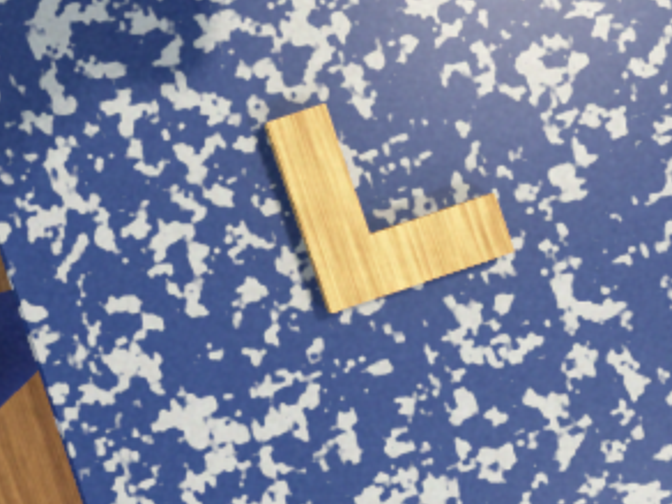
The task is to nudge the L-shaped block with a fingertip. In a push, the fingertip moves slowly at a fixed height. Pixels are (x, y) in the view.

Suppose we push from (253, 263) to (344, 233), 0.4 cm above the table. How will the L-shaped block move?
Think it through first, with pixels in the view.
In the view, it goes mostly right.
The center of mass is at (370, 222).
The push's line passes through the center of mass.
Pushing right, through the center of mass, slides it with almost no turn.
Answer: It slides along with almost no turn.
